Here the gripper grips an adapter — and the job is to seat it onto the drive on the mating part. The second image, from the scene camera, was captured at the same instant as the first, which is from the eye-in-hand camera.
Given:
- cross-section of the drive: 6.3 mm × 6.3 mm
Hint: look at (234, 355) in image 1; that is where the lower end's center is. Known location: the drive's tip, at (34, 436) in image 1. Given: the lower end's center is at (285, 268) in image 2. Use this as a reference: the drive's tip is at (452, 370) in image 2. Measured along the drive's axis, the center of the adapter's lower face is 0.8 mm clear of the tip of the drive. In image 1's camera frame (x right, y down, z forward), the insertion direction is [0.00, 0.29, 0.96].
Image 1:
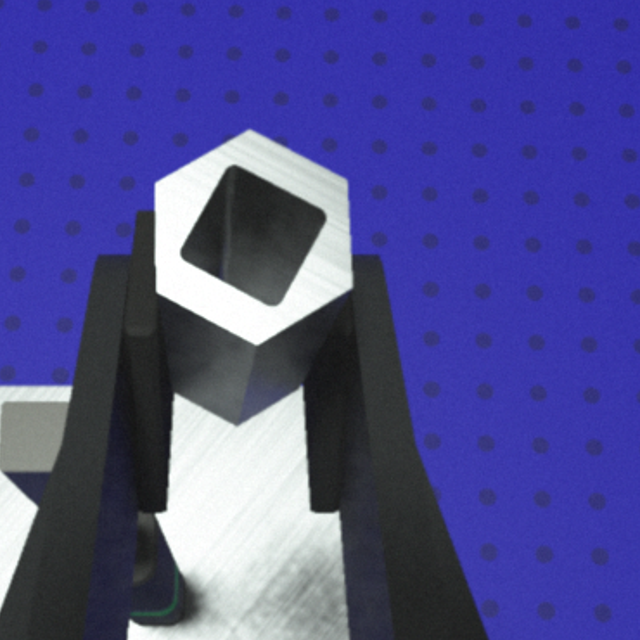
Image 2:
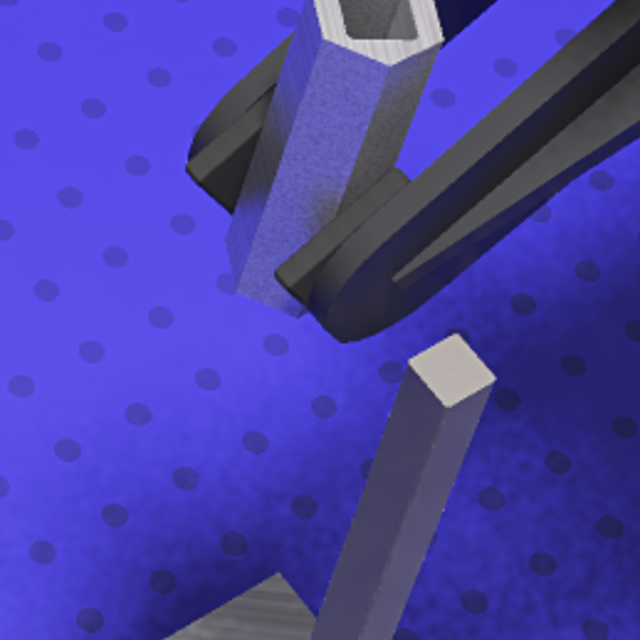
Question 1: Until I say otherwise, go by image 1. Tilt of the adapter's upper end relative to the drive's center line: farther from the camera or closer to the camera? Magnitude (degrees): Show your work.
If it were straight, the adapter would be seen about 17° from end-on
It's seen about 11° from end-on
Its upper end leans 17 - 11 = 6° closer to the camera, so its lower end points farther from the camera
Final answer: Closer, 6 deg

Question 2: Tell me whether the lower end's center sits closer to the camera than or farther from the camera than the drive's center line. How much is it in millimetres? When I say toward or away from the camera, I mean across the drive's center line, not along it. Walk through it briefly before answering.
Image 1: lower end at (234, 355), drive at (34, 436)
Image 2: lower end at (285, 268), drive at (452, 370)
Let g be the gap along the axis, d the offset away from image 1's camera, and s the offset to the right in image 1
s ≈ 19.2 mm
In image 1 it looks -4.9 mm out along the axis: 0.28 g + 0.91 d - 0.32 s = -4.9
In image 2 it looks 3.7 mm out along the axis: 0.57 g - 0.8 d + 0.21 s = 3.7
Solving: g = 0.9 mm, d = 1.1 mm
Final answer: Farther, 1.1 mm

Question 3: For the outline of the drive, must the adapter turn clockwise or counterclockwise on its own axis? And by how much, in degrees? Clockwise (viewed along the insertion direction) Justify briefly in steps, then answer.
Across its lower end, its midline runs from (175, 323) to (294, 387)
Matched to the drive, that would run from (166, 355) to (302, 356)
So it's rolled about 28° clockwise
Final answer: Counterclockwise, 28 deg

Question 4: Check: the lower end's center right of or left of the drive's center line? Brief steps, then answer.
Lower end at (234, 355), drive at (34, 436)
Gap along the axis ≈ 0.8 mm
Pushed straight on, it lands at (234, 358)
Its miss has a component of 214.5 px right
Scale that way ≈ 11.2 px/mm
Offset = 214.5 / 11.2 = 19.2 mm
Final answer: Right
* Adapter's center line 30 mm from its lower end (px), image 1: (248, 268)
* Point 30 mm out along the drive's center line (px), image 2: (518, 194)
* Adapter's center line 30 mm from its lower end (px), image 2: (357, 66)
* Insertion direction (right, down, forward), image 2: [-0.08, 0.56, 0.83]
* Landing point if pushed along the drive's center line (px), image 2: (283, 272)

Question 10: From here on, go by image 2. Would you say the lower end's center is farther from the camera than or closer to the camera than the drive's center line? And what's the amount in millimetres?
Farther, 4.8 mm

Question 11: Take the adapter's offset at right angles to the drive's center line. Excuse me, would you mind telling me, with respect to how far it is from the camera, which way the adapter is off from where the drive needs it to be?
Too far from the camera
